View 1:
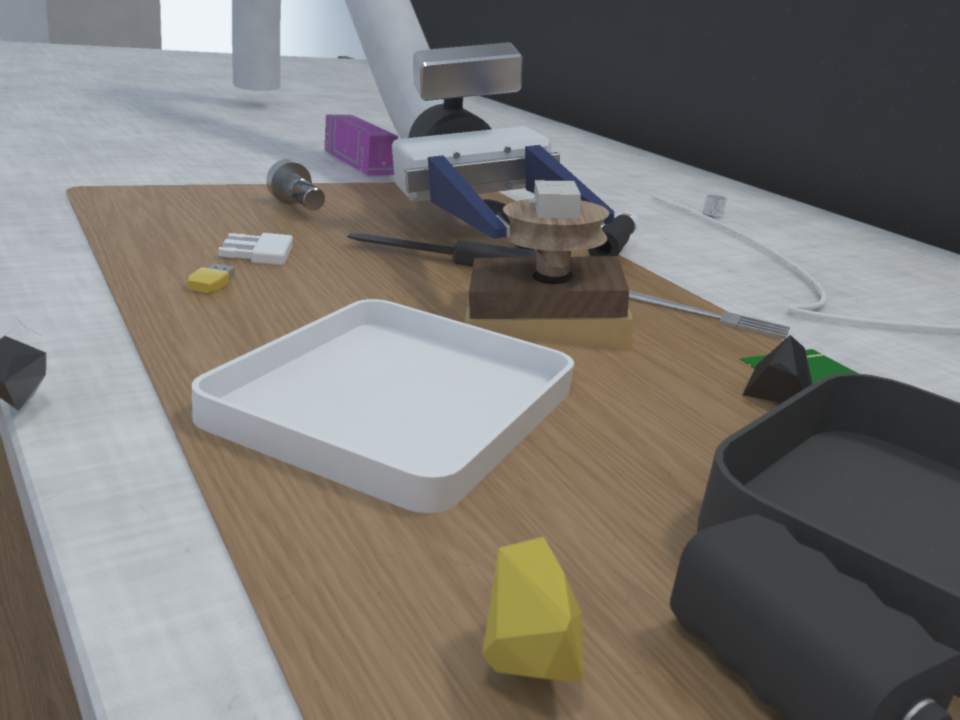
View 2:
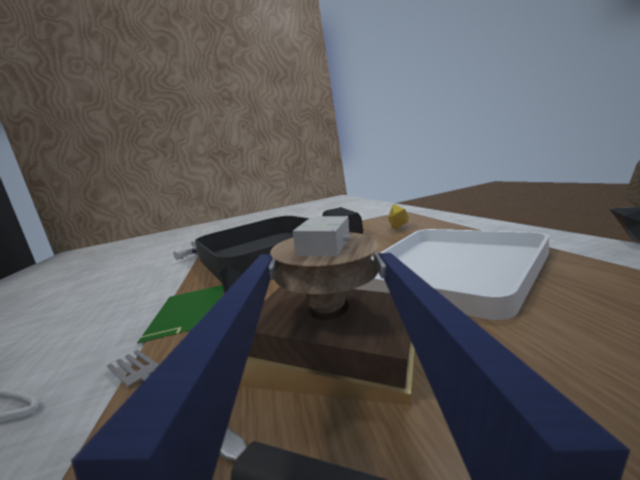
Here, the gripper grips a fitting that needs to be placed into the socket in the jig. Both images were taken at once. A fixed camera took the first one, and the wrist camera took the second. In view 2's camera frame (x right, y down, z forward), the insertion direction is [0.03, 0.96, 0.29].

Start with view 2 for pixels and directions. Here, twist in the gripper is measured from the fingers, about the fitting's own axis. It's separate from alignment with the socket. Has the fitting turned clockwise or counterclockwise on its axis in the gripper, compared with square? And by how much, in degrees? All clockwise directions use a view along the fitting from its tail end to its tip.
16° clockwise
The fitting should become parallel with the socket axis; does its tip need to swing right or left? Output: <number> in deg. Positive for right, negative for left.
-2
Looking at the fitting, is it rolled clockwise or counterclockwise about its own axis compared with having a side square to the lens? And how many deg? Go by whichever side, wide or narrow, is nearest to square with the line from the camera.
16° clockwise
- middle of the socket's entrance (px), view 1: [552, 275]
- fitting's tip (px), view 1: [552, 269]
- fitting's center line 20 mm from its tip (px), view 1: [554, 233]
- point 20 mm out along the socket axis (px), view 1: [553, 239]
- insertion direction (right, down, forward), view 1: [0.03, 0.92, 0.40]
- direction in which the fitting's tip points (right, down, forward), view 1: [-0.02, 0.91, 0.40]
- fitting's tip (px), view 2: [328, 302]
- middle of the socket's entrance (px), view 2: [328, 306]
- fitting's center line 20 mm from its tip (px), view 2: [325, 267]
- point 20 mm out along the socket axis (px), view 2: [328, 272]
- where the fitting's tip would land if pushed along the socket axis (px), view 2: [328, 307]
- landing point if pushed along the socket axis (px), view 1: [552, 275]
